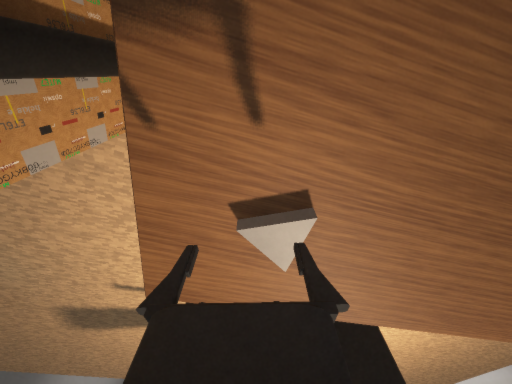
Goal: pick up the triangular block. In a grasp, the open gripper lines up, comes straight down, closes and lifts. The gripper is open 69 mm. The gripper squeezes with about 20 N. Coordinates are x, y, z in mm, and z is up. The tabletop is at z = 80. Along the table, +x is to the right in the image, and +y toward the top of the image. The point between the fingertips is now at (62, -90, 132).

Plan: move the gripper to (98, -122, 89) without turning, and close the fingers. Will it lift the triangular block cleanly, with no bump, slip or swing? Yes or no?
No
